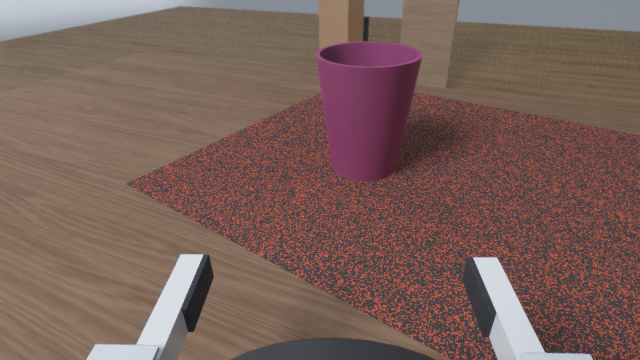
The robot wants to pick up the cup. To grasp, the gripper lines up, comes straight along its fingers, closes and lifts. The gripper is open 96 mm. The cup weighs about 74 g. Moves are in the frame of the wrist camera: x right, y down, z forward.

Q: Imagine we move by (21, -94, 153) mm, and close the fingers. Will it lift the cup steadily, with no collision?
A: No
